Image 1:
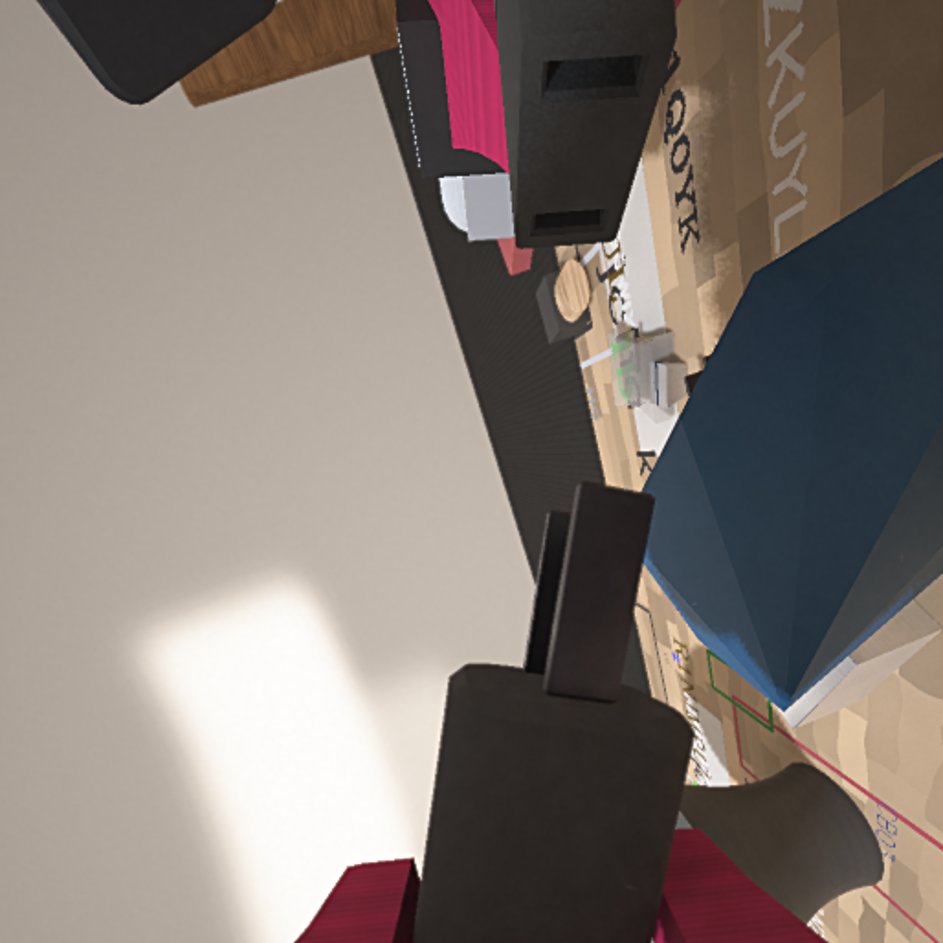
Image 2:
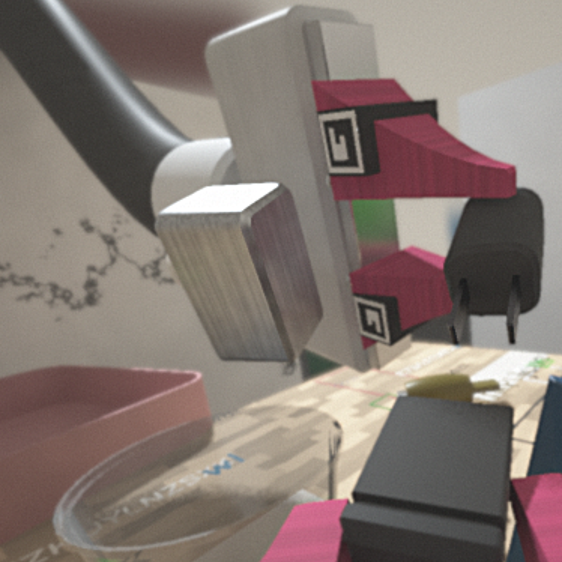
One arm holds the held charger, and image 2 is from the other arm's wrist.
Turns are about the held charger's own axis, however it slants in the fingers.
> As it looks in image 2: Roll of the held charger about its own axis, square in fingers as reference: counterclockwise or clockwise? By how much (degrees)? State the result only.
counterclockwise, 5°
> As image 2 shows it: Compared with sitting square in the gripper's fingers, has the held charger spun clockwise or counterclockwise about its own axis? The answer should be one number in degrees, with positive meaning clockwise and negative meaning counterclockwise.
-5
